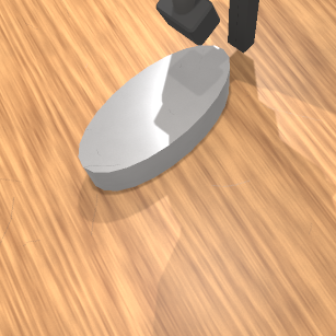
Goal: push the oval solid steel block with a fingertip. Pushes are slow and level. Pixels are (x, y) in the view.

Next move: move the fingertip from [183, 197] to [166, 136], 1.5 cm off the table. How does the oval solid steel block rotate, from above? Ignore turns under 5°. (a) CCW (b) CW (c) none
c

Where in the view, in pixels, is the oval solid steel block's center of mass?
[160, 116]

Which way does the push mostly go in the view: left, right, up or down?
up
